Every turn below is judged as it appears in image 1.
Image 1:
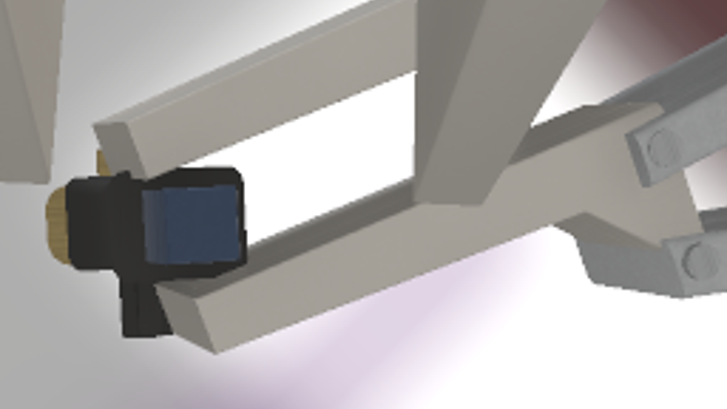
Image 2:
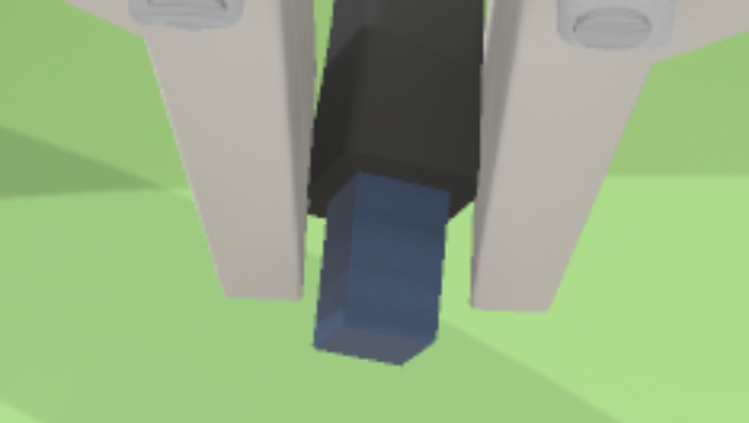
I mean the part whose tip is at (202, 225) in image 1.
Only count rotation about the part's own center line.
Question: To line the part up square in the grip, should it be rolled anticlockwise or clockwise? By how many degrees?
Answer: 18.8 degrees anticlockwise
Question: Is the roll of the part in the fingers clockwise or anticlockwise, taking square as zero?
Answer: clockwise
